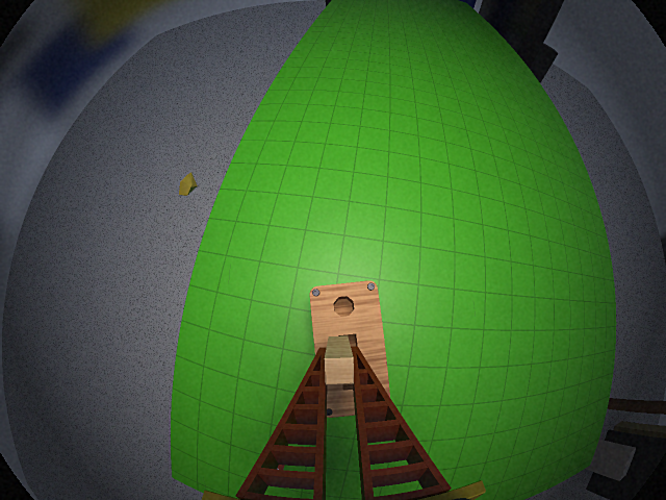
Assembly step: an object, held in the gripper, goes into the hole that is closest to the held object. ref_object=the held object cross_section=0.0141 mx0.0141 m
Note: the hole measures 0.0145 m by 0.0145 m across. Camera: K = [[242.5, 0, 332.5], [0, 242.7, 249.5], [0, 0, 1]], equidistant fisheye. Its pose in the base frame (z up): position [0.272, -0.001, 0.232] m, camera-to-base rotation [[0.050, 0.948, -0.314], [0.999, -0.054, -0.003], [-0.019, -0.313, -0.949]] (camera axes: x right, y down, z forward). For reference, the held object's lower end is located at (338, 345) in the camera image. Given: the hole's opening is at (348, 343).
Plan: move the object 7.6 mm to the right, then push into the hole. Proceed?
Not yet. Tilt the object's tail end 8° toward the top of the picture, pivoting on its tip. Turn it 4° anticlockwise, as seen from its tail end. Then make that move, and guide it straight in.
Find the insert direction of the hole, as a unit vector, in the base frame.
[0.00, 0.00, -1.00]
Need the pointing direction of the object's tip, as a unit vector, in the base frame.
[-0.15, 0.00, -0.99]
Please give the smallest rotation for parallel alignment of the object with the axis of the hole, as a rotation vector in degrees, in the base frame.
[0, -8, 0]
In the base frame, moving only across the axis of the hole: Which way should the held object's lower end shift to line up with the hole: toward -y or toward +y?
+y
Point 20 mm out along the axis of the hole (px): (349, 345)
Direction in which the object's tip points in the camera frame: [0.01, 0.17, 0.99]
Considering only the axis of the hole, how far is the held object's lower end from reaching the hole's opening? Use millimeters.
Hard to tell when looking along the axis: about 5 to 26 mm. A side view would help.
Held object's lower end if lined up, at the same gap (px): (348, 344)
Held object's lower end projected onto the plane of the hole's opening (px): (338, 344)
